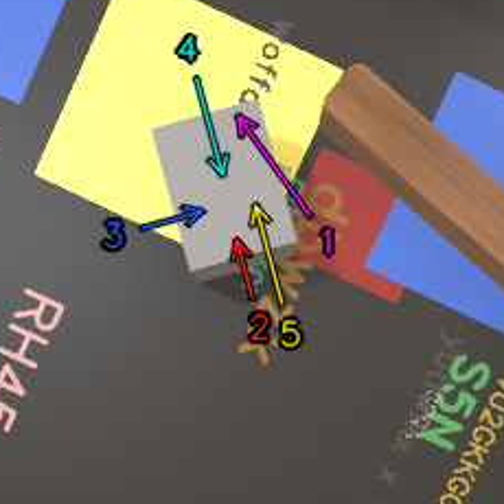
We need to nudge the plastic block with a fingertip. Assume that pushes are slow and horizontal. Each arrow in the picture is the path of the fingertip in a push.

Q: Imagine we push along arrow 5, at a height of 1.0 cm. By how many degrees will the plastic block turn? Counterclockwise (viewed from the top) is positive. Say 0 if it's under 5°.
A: 19
